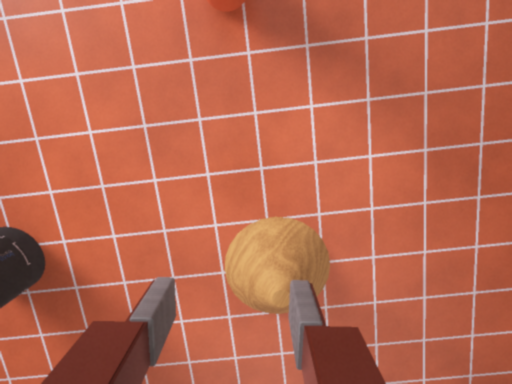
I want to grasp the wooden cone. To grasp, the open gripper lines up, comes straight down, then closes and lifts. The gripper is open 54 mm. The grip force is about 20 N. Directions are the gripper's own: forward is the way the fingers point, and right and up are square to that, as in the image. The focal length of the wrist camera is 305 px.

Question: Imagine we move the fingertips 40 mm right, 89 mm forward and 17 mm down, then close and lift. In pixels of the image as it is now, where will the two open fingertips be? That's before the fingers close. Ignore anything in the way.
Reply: [258, 254] and [328, 256]

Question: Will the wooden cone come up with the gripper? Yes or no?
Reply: No

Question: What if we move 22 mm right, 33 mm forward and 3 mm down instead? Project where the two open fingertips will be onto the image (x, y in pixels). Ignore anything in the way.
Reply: [227, 272] and [320, 274]

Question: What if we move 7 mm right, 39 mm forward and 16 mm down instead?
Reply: [205, 285] and [293, 287]

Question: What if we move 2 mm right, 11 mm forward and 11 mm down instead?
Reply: [186, 305] and [290, 307]

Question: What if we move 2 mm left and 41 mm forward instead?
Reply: [190, 260] and [279, 262]

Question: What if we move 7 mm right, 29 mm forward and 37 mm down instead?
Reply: [203, 326] and [293, 328]

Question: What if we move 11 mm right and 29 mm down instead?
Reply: [199, 351] and [308, 353]

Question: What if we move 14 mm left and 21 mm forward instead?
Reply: [159, 275] and [258, 277]
